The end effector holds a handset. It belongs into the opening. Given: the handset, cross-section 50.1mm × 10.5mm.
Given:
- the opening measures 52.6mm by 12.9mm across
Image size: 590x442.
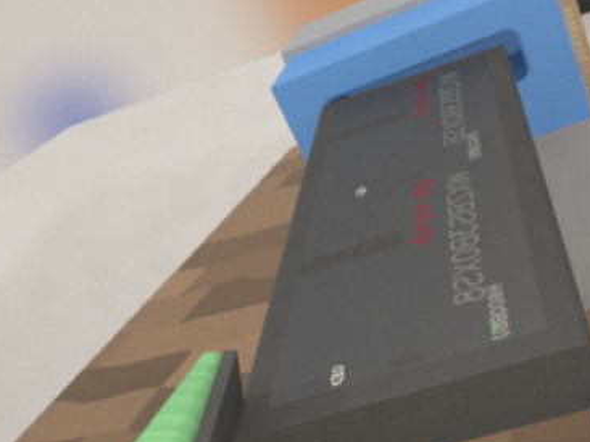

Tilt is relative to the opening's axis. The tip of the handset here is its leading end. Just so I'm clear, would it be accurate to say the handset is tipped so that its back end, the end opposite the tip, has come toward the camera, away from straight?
No

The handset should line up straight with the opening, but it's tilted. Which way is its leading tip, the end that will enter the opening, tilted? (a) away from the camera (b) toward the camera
b

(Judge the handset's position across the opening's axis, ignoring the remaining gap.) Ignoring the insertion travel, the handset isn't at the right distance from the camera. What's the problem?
It's too far from the camera.

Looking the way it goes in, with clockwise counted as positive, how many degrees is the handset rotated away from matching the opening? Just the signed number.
+3

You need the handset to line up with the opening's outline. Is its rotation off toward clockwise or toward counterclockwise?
It's off toward clockwise.

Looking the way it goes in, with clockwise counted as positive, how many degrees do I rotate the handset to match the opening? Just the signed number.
-3

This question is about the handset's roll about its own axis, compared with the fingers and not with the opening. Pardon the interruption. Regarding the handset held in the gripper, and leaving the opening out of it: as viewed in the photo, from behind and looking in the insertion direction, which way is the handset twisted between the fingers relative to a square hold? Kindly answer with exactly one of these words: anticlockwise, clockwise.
anticlockwise

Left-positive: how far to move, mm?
-2 mm

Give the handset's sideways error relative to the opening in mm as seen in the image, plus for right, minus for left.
-2 mm

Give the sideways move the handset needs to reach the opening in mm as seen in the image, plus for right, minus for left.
+2 mm

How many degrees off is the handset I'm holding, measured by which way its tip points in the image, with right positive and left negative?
-3°
